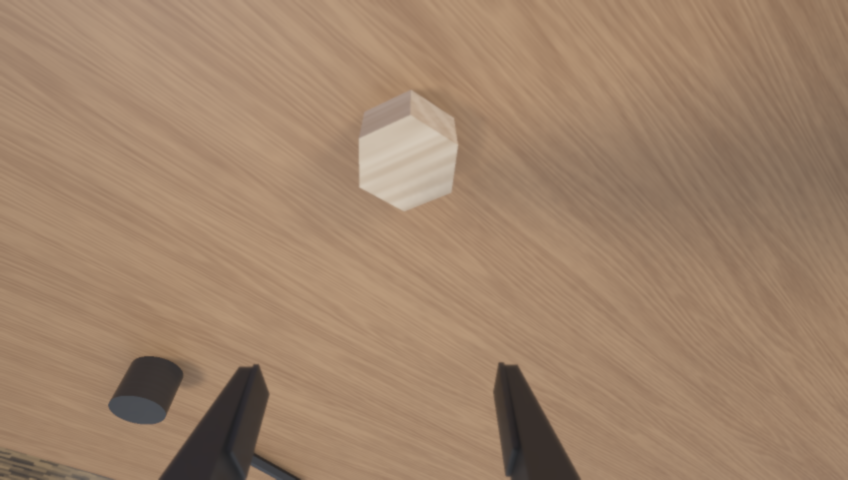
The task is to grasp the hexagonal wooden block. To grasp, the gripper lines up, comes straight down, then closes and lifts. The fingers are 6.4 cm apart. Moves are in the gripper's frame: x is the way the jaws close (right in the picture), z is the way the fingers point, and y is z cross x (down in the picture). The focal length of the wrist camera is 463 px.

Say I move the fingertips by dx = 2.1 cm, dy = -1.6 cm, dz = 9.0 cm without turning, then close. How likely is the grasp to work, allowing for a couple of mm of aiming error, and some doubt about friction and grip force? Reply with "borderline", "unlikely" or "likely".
borderline
